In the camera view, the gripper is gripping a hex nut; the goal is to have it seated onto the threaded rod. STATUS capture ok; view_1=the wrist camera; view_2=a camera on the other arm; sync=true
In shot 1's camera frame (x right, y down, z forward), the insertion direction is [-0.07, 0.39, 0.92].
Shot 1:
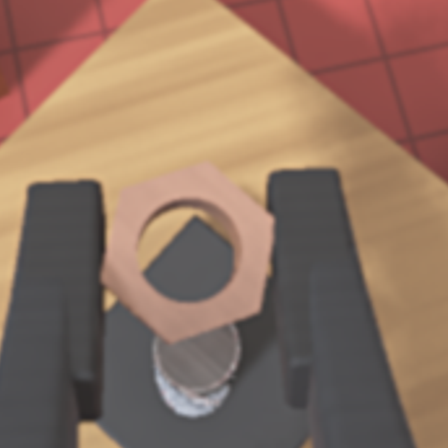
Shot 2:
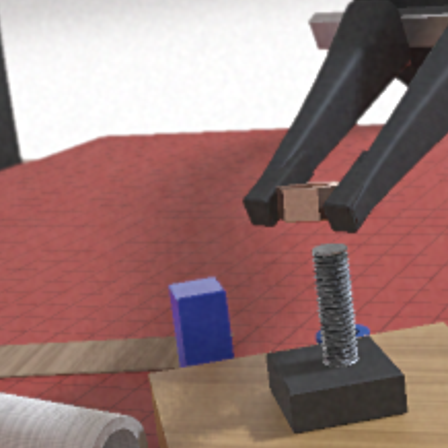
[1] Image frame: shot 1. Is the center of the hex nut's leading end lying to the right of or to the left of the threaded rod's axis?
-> Left
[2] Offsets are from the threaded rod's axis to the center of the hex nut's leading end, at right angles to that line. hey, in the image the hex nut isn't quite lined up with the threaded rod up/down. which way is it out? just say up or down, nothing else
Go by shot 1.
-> up
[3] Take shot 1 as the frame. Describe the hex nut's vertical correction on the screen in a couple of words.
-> Move it down
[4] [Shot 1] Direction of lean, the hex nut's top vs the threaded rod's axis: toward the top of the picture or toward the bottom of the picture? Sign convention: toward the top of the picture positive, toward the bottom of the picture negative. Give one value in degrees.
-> -7
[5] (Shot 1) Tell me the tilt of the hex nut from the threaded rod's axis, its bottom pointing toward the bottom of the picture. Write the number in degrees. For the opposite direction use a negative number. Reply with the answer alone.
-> -7
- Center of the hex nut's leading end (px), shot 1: (186, 257)
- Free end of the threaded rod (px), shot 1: (196, 347)
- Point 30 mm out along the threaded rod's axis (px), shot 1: (200, 300)
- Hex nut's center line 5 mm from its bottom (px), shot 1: (188, 253)
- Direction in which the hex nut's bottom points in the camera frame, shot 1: [-0.11, 0.28, 0.95]
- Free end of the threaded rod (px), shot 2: (329, 247)
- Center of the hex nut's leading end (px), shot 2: (311, 218)
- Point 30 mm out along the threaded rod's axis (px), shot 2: (317, 137)
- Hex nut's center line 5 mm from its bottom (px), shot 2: (310, 199)
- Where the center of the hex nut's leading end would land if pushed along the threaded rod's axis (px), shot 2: (315, 256)
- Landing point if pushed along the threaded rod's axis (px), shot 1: (185, 276)
